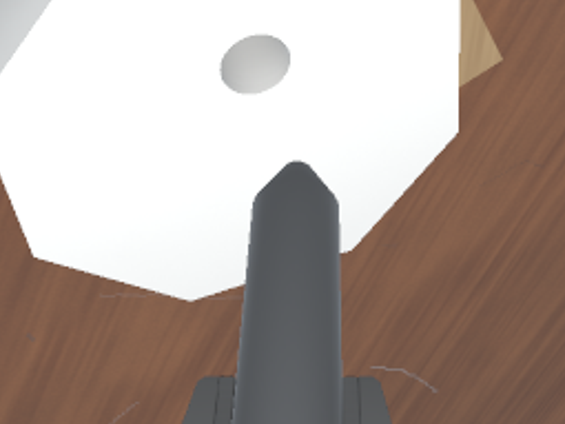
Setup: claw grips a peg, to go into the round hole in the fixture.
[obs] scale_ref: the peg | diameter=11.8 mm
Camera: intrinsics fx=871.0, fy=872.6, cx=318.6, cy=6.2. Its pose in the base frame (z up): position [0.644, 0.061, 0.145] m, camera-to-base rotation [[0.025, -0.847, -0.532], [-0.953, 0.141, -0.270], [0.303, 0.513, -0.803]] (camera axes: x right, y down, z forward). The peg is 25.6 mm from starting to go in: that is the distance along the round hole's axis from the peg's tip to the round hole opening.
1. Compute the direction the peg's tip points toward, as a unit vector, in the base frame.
[0.03, -0.31, -0.95]
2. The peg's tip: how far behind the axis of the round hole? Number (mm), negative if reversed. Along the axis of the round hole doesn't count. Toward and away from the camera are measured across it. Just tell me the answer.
1
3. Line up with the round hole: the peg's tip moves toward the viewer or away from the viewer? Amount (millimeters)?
toward, 1 mm
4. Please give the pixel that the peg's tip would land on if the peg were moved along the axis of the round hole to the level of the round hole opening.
(253, 69)
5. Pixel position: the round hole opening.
(255, 65)
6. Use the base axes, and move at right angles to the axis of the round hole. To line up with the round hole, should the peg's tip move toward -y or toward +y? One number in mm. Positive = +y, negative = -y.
0
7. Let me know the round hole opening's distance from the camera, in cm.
14.5 cm
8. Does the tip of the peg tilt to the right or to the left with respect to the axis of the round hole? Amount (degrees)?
right, 18°
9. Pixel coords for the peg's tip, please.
(297, 172)
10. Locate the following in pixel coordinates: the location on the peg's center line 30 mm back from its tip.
(289, 361)
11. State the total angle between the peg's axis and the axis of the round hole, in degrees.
18°
